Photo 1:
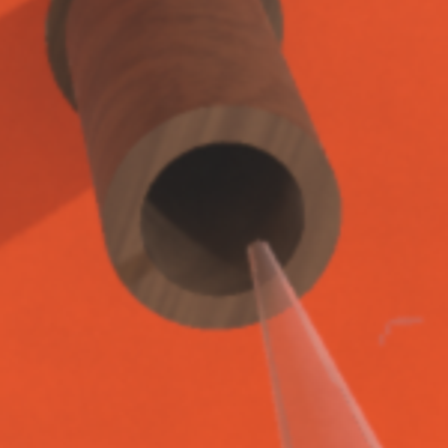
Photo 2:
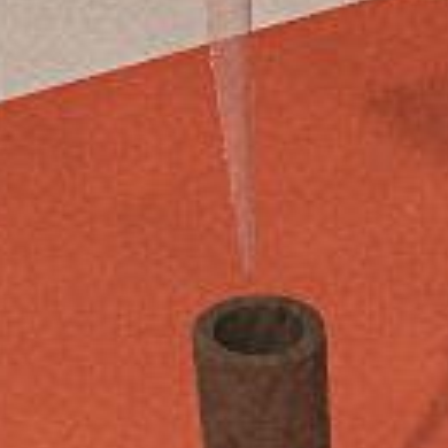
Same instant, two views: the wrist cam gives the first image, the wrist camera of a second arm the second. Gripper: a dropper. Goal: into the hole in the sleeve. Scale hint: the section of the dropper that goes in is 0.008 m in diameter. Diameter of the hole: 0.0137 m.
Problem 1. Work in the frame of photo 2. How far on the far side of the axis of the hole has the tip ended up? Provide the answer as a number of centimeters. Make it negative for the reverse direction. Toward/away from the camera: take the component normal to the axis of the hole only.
-0.21

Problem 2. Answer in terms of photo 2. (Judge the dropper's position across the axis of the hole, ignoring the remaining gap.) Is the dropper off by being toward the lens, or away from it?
Toward the lens, 2.1 mm.

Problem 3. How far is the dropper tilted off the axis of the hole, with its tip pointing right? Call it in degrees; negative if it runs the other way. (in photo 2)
0

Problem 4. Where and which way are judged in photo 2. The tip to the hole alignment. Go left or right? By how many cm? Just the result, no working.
0.07 cm right
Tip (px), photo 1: (258, 250)
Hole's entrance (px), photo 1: (222, 219)
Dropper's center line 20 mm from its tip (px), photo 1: (293, 349)
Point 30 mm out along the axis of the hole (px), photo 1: (266, 362)
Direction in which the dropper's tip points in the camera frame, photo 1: [-0.01, -0.42, 0.91]
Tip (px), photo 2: (249, 268)
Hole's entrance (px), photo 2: (258, 329)
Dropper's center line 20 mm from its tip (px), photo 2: (237, 131)
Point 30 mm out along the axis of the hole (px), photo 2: (244, 130)
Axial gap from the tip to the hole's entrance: 1.10 cm
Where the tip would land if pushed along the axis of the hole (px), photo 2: (254, 337)
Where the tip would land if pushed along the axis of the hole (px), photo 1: (242, 202)
